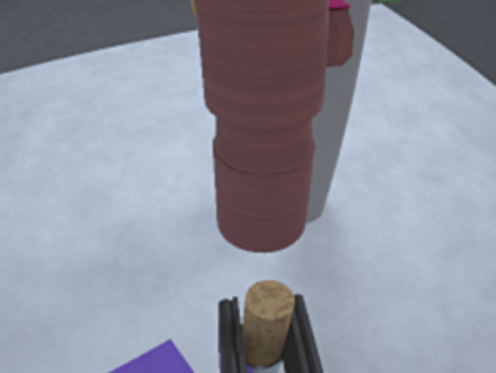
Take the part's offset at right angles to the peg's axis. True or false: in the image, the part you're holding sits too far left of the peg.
True
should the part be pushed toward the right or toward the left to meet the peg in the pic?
toward the right
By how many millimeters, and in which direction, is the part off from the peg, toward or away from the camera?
3.0 mm away from the camera
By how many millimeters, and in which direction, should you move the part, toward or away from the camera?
3.0 mm toward the camera
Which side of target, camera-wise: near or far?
Far.
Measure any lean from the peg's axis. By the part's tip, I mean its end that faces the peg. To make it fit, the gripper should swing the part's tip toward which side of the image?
Left
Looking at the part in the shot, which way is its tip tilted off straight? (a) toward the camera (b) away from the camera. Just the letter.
b
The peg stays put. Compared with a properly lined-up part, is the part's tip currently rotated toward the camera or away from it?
The tip is rotated 3° away from the camera.
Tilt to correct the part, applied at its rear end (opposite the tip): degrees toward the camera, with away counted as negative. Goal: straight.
-3°
